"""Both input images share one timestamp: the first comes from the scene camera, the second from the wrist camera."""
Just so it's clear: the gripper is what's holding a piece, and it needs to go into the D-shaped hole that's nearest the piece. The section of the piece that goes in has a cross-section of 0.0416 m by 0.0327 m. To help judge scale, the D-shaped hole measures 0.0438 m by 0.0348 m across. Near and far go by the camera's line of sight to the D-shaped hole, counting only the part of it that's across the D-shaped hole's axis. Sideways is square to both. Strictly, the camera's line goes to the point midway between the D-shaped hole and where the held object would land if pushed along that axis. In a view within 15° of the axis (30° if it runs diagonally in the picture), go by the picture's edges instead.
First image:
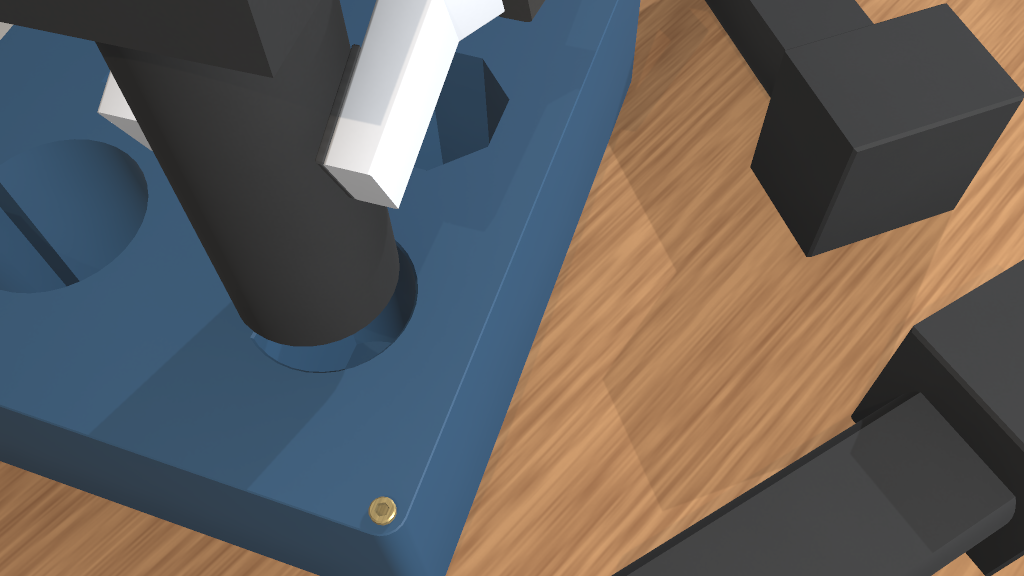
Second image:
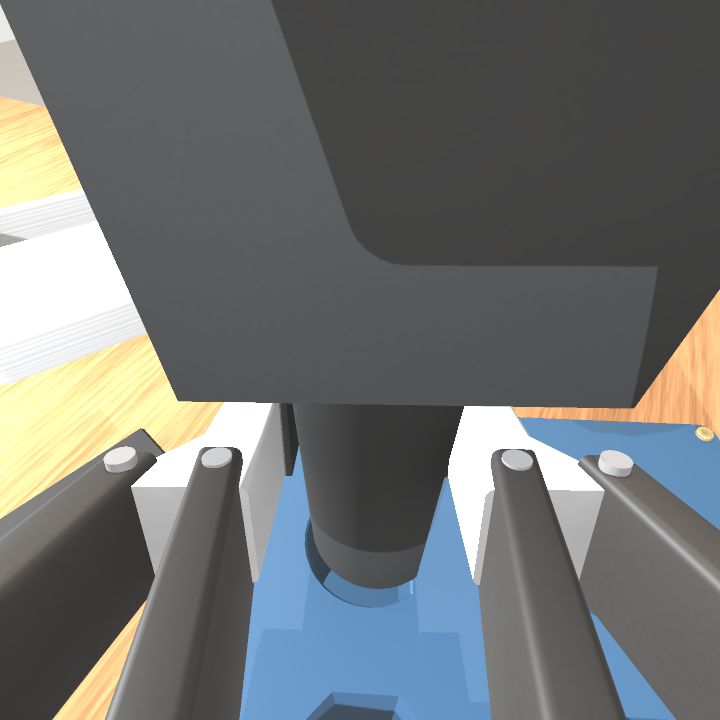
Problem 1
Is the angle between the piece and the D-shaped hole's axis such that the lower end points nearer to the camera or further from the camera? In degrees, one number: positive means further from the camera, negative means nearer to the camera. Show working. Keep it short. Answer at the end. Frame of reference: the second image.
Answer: If it were straight, the piece would be seen about 25° from end-on
It's seen about 24° from end-on
Its rear end leans 25 - 24 = 1° nearer to the camera, so its lower end points further from the camera
So: +1
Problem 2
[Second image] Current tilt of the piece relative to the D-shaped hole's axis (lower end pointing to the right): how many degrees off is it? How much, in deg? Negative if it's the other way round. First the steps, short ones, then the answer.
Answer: Lower end at (376, 522)
50 mm back along its center line: (383, 437)
If it were straight, that would be at (381, 433)
The difference has a component of 2.1 px to the right
At about 4.0 px/mm, that's 2.1 / 4.0 = 0.5 mm
Its rear end leans asin(0.5 / 50) = 1° that way, so its lower end points to the left
So: -1
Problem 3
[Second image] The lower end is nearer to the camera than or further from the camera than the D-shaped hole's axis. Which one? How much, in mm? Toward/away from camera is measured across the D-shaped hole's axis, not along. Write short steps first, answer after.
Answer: The second image: lower end at (376, 522), D-shaped hole at (371, 536)
The first image: lower end at (316, 275), D-shaped hole at (329, 293)
Let g be the gap along the axis, d the offset away from the second image's camera, and s the offset to the right in the second image
s ≈ 1.5 mm
In the second image it looks 4.2 mm out along the axis: 0.4 g + 0.91 d - 0.01 s = 4.2
In the first image it looks 5.3 mm out along the axis: 0.55 g - 0.61 d + 0.57 s = 5.3
Solving: g = 8.9 mm, d = 0.7 mm
So: 0.7 mm further
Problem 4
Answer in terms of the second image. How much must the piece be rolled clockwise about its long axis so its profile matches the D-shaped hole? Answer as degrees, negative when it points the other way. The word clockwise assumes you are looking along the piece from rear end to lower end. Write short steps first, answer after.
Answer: Across its lower end, its midline runs from (330, 521) to (422, 523)
Matched to the D-shaped hole, that would run from (330, 520) to (422, 525)
So it's rolled about 2° anticlockwise
So: +2
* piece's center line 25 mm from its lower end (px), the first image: (293, 213)
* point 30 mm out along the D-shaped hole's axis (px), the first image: (304, 225)
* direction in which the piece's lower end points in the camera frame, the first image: [0.03, 0.54, 0.84]
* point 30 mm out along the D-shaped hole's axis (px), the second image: (372, 492)
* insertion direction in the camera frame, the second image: [0.00, 0.70, 0.72]
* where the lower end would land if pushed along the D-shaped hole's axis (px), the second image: (375, 534)
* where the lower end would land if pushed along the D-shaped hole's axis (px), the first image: (323, 293)
